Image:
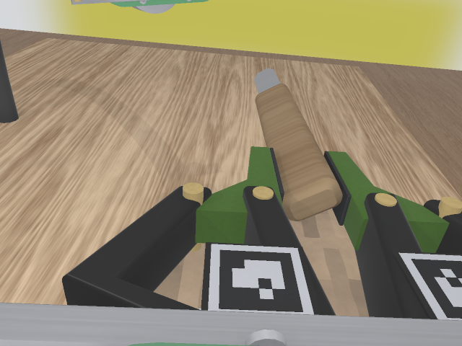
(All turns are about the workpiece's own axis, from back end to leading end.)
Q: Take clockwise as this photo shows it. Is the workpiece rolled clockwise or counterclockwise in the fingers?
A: Counterclockwise
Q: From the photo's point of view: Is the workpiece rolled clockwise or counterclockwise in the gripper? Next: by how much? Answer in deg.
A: 31 deg counterclockwise
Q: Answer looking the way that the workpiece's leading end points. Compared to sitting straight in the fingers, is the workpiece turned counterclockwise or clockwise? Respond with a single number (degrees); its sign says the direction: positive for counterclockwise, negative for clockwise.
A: 31
